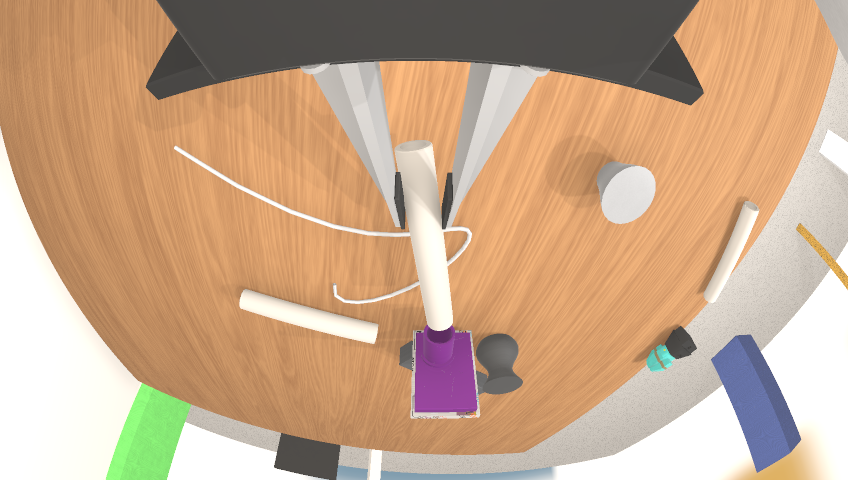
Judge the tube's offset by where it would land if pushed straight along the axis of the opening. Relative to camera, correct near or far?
Far
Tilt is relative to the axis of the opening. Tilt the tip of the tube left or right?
Left
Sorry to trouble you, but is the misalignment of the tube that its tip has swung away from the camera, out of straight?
No
